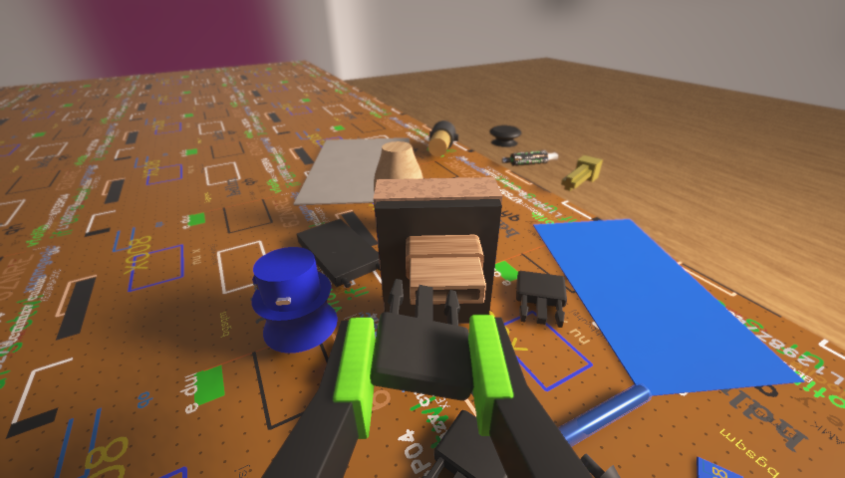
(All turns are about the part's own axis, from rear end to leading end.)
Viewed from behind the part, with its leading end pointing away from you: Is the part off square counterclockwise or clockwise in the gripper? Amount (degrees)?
Clockwise, 15°
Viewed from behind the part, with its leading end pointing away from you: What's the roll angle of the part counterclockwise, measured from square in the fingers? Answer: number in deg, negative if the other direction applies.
-15
